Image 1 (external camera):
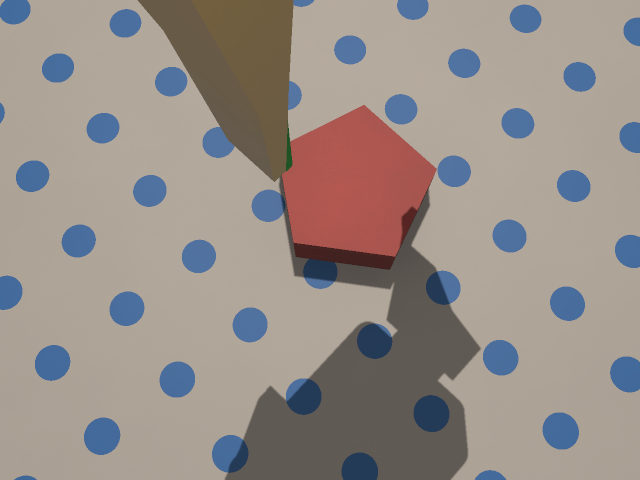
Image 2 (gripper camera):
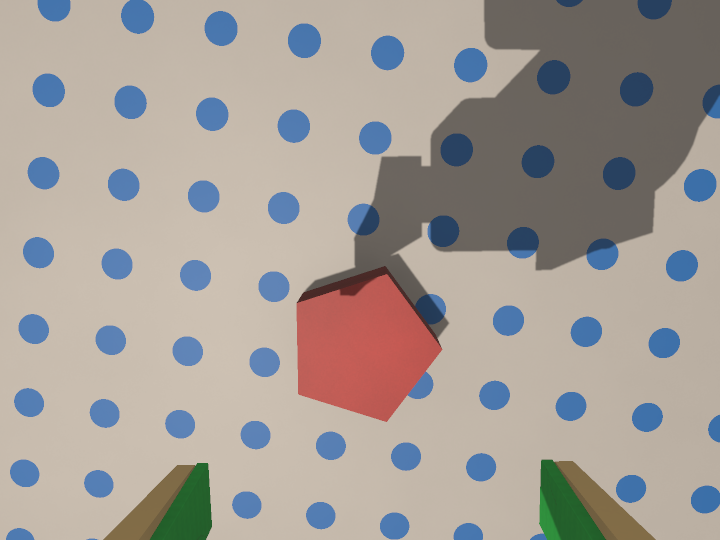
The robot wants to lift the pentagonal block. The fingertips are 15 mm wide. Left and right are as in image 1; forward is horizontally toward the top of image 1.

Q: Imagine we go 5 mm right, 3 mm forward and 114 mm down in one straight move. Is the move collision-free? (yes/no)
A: yes
